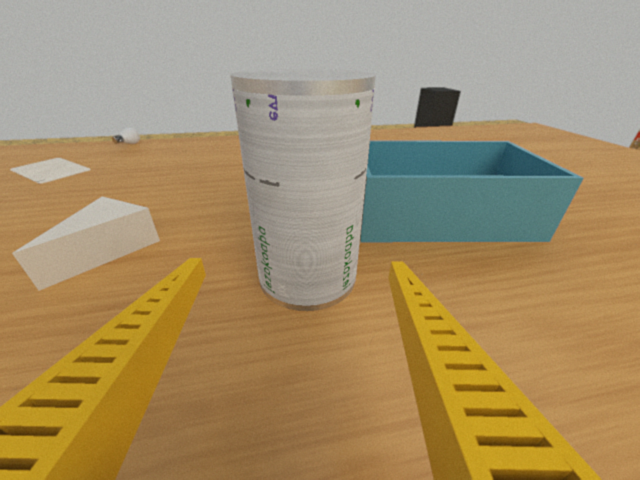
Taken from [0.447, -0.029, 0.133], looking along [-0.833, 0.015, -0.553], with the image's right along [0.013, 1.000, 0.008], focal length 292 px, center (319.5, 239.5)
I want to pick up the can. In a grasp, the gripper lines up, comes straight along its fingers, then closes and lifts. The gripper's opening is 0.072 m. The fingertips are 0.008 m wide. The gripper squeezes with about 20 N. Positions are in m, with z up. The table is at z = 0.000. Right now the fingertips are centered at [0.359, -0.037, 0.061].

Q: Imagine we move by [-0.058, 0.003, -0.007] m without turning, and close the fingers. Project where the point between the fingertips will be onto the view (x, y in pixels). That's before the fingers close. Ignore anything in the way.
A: [306, 213]

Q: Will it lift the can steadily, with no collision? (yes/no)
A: yes
